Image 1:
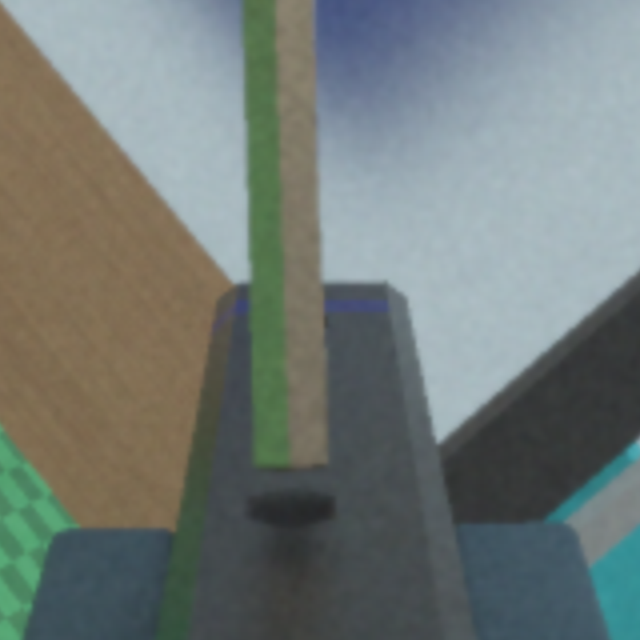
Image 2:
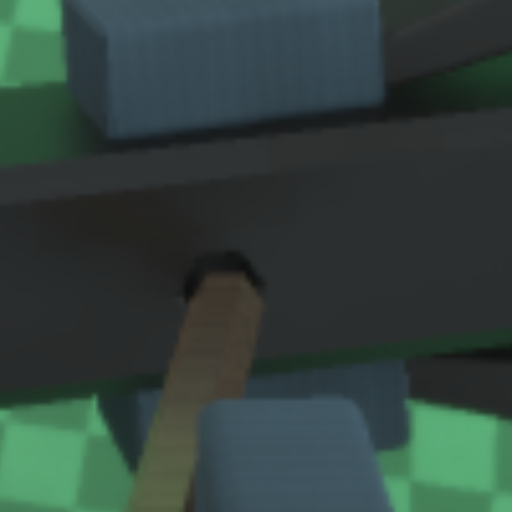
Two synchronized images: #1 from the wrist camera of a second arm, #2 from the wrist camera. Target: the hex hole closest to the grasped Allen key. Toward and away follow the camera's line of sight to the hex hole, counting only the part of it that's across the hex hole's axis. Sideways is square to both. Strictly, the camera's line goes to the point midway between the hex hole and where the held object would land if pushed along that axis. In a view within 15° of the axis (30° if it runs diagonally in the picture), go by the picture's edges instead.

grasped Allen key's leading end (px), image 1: (292, 467)
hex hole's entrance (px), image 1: (291, 507)
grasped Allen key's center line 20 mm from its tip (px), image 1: (283, 181)
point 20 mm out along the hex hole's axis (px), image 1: (287, 229)
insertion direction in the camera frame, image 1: [0.01, 0.99, 0.13]
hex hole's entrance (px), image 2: (221, 291)
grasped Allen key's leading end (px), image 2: (227, 302)
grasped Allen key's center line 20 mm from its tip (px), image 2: (198, 408)
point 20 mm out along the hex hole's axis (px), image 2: (268, 382)
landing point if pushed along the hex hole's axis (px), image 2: (221, 290)
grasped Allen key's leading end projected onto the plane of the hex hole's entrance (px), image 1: (292, 507)
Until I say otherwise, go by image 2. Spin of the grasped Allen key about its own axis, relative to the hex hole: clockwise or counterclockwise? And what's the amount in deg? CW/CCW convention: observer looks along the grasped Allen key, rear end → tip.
2 degrees clockwise
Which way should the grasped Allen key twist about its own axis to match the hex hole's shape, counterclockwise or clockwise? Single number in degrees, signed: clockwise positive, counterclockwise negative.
-2
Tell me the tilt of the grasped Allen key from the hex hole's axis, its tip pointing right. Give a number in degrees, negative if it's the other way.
+15
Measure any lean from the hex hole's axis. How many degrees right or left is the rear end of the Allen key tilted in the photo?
15° left.
